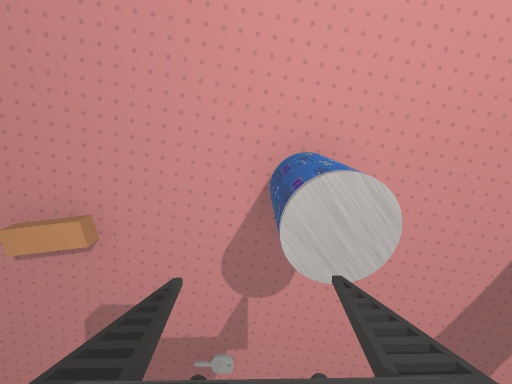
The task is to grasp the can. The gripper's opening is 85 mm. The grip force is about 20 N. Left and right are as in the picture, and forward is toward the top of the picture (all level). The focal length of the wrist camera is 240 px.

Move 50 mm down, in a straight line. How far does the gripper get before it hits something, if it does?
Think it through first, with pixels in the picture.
Path of the gripper's tip: (257, 279) to (256, 239)
Height above the table: 125 mm to 75 mm
After 16 mm, a finger hits the can at (331, 266).
Answer: About 16 mm

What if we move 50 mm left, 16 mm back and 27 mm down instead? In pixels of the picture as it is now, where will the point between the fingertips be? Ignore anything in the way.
(185, 276)

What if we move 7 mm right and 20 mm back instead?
(269, 309)

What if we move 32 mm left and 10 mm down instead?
(204, 270)

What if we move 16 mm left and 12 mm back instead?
(229, 297)
